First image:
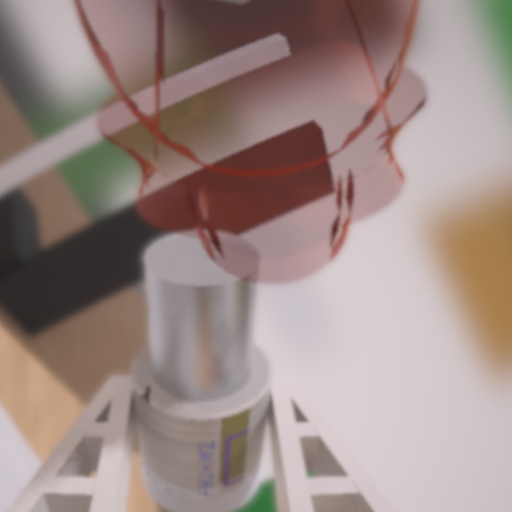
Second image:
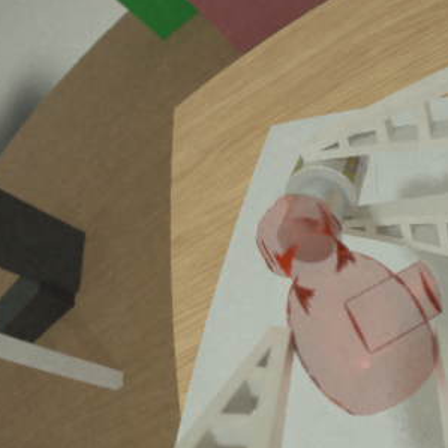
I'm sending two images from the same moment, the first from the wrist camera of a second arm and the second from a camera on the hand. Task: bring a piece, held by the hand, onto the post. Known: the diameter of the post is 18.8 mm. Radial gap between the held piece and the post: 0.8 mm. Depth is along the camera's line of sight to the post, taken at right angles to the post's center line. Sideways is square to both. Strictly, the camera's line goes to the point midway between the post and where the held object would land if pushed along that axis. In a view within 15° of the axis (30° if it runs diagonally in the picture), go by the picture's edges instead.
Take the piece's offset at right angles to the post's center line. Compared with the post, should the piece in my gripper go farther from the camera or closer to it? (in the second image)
It should go farther from the camera.
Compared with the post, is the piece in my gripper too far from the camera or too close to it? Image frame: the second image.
It's too close to the camera.
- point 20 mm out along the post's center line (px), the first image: x=201, y=135
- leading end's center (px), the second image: x=293, y=229
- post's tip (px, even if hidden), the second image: x=305, y=240
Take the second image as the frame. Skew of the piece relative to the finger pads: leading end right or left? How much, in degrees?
27° left
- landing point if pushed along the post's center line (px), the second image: x=300, y=212
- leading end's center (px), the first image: x=272, y=216
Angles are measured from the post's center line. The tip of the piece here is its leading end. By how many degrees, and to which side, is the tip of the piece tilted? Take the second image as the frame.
32° to the left
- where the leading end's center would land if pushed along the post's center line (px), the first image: x=269, y=261
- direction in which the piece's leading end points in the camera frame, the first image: [0.16, 0.27, 0.95]
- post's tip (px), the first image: x=201, y=255
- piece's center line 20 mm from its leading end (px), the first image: x=264, y=130
